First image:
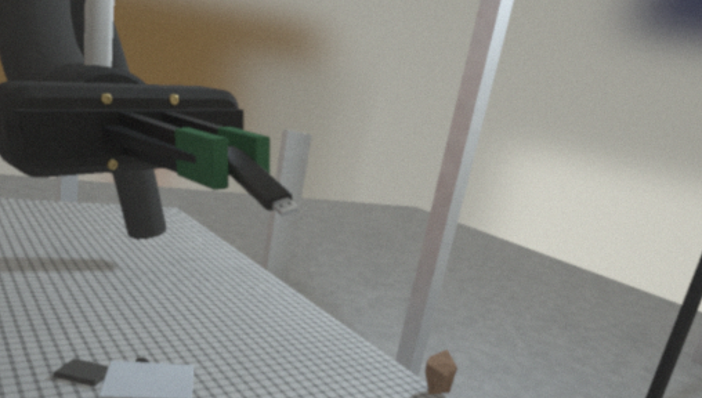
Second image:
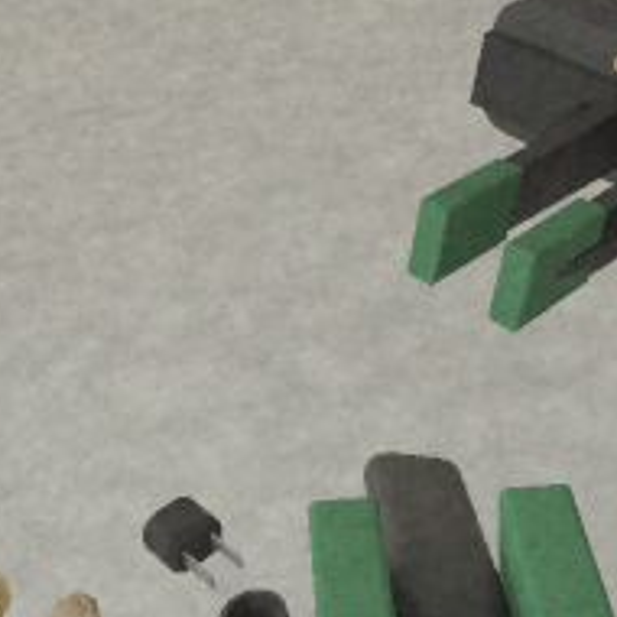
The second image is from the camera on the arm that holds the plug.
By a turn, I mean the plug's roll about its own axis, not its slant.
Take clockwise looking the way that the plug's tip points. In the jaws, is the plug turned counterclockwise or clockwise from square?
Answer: Clockwise

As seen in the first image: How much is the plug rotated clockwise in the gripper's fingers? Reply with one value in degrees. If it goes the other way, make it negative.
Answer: -11

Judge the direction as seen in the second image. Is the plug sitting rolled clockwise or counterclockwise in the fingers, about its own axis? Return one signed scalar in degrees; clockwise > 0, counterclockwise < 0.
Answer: 11
